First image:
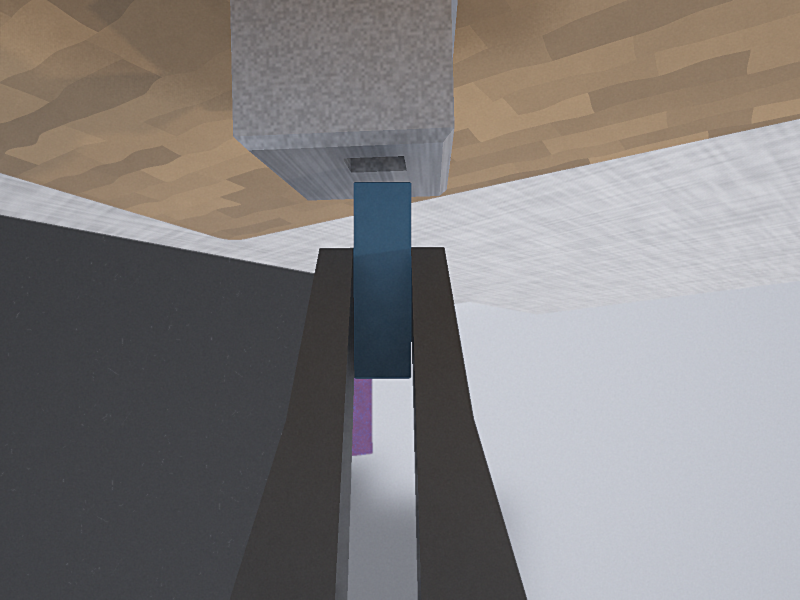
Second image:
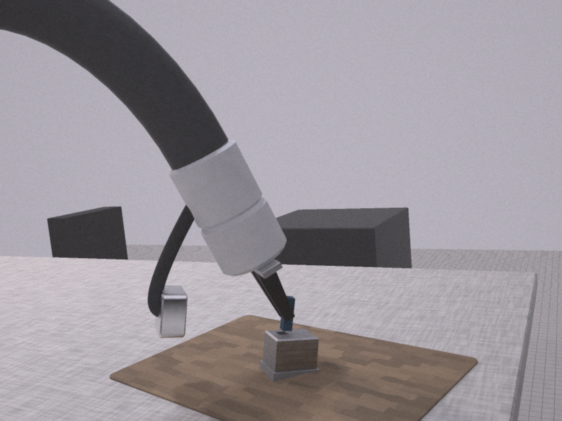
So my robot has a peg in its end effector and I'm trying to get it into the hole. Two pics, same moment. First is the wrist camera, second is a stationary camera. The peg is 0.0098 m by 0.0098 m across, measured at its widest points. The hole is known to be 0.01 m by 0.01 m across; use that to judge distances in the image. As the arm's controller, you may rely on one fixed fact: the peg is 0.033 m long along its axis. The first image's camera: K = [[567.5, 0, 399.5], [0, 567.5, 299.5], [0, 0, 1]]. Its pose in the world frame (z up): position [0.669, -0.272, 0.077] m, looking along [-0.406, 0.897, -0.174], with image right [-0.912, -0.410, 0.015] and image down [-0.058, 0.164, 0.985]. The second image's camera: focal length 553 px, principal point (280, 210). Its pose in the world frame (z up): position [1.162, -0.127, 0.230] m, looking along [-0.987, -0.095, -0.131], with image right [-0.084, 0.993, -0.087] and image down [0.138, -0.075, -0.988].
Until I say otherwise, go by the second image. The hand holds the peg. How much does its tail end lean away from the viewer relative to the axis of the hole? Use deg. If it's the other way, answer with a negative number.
-0.8
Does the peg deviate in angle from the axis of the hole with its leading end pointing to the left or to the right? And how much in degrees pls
Left, 1.9 deg
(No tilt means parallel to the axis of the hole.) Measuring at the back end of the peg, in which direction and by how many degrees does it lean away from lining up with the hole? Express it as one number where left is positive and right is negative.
-1.9°
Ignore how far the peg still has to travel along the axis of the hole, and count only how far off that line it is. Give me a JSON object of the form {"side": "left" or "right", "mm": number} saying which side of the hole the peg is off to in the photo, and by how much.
{"side": "right", "mm": 4}
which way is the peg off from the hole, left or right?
right
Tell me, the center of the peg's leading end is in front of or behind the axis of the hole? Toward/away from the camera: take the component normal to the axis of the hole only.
Behind
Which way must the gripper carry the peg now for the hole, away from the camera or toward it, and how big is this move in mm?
Toward the camera, 2 mm.
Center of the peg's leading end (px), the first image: (383, 186)
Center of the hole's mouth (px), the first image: (376, 164)
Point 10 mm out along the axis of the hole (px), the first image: (377, 223)
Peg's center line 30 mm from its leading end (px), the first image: (383, 355)
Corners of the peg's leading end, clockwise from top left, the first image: (353, 181), (411, 181), (410, 191), (357, 191)
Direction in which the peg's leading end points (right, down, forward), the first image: [0.00, -1.00, -0.02]
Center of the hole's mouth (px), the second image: (281, 333)
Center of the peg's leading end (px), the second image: (285, 329)
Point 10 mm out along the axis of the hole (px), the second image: (282, 323)
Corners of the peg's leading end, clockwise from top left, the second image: (279, 328), (288, 328), (292, 331), (282, 331)
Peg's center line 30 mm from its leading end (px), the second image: (288, 300)
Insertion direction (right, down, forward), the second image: [-0.07, 1.00, 0.07]
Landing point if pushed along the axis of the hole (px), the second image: (285, 332)
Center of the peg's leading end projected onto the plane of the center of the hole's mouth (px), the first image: (382, 170)
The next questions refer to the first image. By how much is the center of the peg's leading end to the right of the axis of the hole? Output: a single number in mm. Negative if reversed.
+1
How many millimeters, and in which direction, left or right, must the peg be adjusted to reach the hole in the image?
1 mm, left
